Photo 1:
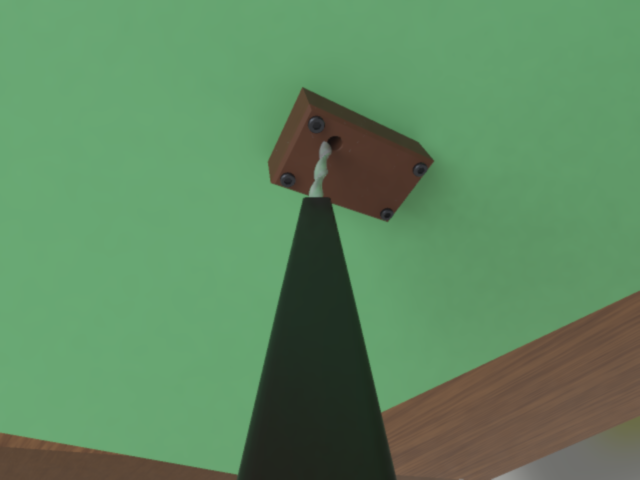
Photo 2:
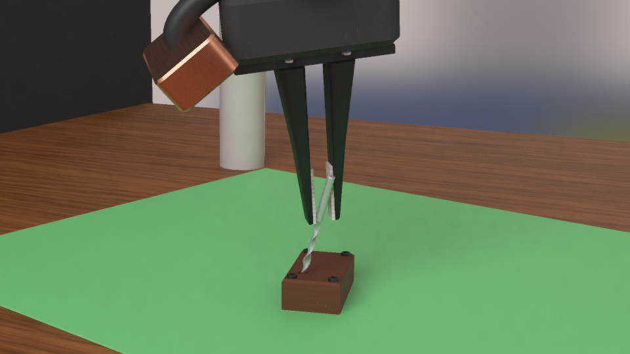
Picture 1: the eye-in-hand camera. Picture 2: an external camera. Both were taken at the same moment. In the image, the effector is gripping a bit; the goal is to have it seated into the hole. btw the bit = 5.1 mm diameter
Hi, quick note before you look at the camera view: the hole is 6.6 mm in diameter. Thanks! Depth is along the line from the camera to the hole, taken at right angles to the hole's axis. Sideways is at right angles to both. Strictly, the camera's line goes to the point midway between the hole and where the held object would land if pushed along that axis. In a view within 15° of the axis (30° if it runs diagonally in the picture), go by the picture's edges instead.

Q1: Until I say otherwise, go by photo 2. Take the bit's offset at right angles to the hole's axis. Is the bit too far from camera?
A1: No
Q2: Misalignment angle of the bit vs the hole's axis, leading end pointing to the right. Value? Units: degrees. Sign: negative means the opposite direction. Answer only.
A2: -13
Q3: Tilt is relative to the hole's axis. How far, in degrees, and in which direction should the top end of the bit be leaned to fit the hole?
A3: 13° to the left
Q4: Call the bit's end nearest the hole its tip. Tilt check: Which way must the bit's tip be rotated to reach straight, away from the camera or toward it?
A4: The tip must be rotated 15° toward the camera.
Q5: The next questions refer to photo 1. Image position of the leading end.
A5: (327, 146)
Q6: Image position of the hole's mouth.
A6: (334, 143)
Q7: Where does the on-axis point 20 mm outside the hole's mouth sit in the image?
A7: (346, 168)
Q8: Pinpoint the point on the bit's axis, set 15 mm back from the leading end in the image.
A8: (321, 169)
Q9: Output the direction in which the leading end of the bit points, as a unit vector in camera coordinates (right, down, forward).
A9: [0.15, -0.74, 0.65]
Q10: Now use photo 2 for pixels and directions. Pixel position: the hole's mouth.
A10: (302, 272)
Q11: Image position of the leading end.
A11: (303, 271)
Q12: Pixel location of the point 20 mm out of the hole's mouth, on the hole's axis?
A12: (302, 242)
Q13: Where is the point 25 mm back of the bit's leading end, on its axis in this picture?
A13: (312, 239)
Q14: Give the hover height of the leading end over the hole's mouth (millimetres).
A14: 2
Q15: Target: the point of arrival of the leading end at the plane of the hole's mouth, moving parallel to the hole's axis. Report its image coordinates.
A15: (303, 273)
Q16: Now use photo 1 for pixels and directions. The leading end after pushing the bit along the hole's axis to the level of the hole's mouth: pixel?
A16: (326, 144)
